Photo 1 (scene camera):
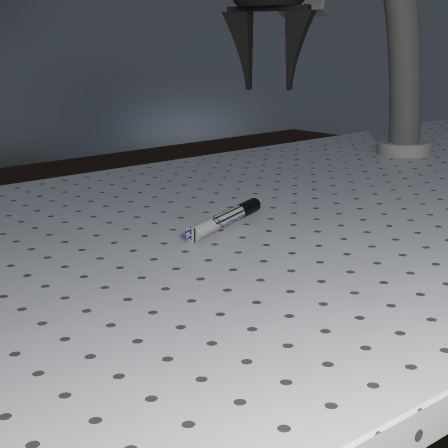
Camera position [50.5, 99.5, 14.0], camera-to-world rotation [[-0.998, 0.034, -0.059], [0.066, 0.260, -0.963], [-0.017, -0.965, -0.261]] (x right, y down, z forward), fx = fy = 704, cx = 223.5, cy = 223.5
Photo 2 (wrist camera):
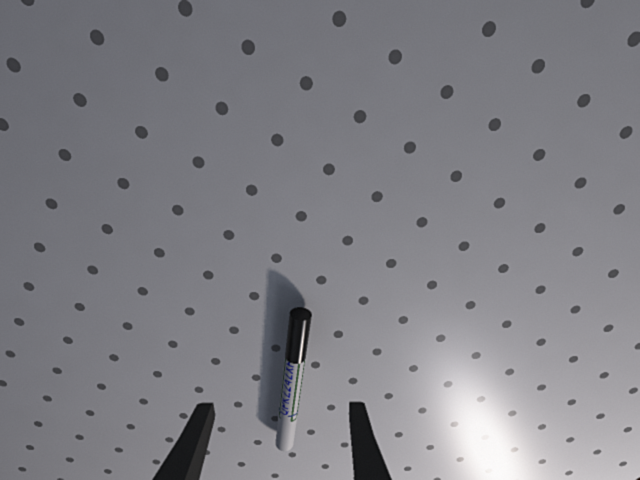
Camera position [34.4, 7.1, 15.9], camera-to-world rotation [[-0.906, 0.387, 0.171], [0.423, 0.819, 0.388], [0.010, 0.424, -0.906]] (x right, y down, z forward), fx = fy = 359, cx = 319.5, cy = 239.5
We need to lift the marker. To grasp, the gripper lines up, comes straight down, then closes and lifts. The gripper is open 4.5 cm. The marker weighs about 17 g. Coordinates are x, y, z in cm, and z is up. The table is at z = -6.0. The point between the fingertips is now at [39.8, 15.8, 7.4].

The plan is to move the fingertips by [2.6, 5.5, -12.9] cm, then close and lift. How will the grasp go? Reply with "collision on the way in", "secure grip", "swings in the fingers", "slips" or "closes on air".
secure grip

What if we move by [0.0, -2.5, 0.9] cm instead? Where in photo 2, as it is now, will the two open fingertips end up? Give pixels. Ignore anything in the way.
[158, 377] and [316, 376]

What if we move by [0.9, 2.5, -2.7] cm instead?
[243, 399] and [347, 398]

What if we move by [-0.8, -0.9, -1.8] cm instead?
[232, 345] and [354, 344]

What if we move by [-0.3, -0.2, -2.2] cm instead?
[232, 353] and [349, 352]

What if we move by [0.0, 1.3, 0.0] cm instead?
[234, 432] and [363, 431]

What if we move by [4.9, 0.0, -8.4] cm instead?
[177, 310] and [257, 309]

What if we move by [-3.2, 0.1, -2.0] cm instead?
[305, 337] and [425, 336]
